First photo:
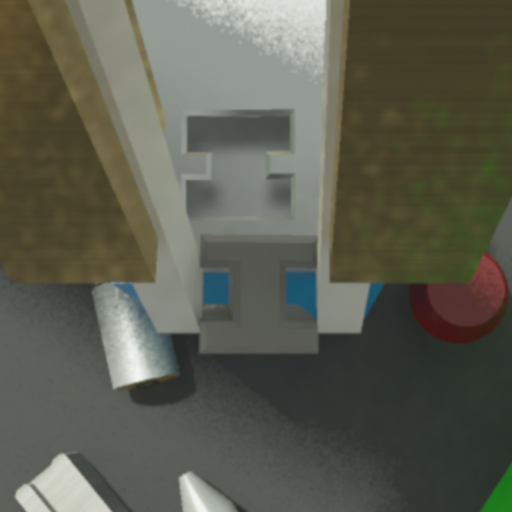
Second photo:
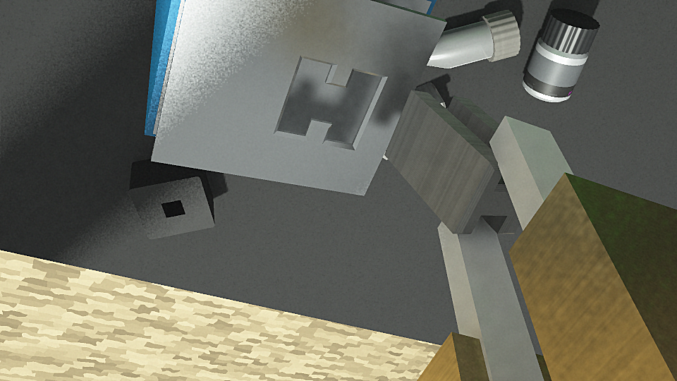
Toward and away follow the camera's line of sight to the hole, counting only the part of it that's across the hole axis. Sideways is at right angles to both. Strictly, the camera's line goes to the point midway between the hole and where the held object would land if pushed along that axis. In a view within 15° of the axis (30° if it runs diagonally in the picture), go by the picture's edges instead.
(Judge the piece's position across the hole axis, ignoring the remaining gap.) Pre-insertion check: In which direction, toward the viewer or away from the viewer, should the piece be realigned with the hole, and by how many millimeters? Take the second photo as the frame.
Toward the viewer, 15.0 mm

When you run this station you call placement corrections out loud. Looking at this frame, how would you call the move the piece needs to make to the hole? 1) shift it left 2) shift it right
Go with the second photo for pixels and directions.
1

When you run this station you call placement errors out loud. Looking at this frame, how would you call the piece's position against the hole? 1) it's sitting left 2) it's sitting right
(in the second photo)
2

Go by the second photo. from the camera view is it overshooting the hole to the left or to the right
to the right

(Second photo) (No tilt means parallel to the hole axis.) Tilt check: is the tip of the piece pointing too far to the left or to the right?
left
